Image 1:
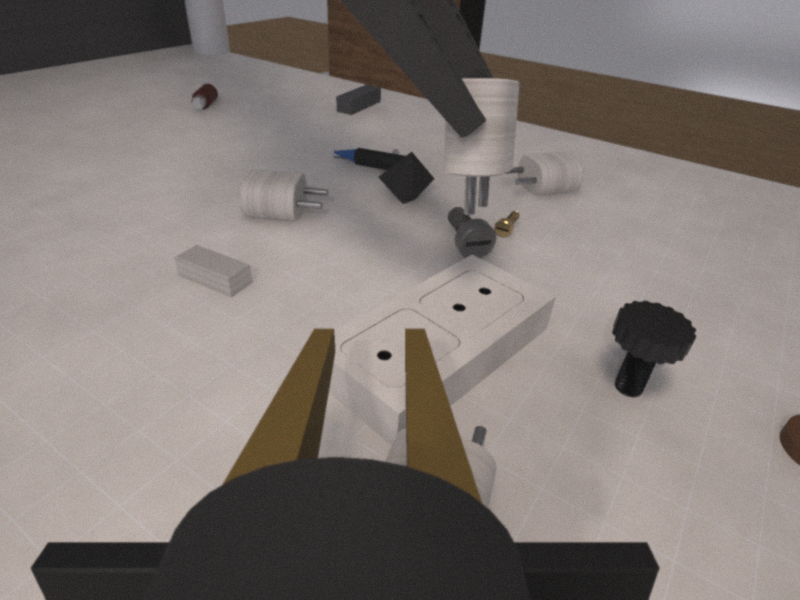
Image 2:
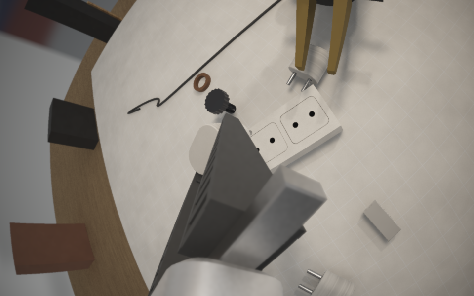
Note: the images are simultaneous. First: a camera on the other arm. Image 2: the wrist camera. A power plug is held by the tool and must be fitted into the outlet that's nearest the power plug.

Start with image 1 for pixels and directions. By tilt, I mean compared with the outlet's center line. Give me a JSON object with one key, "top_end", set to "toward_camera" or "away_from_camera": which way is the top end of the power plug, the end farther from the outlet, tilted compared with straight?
{"top_end": "away_from_camera"}
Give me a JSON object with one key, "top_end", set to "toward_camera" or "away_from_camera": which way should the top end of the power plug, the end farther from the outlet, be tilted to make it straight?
{"top_end": "toward_camera"}
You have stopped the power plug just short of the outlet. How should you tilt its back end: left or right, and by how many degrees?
Right, 5.4°
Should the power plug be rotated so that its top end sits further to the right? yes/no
yes
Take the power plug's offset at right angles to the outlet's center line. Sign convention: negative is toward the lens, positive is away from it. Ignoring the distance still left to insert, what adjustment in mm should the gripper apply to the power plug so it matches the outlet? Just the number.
-2.5
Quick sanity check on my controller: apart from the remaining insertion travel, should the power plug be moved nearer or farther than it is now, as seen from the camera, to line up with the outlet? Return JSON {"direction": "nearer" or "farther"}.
{"direction": "nearer"}
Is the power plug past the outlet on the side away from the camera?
Yes
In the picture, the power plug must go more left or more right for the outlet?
More right
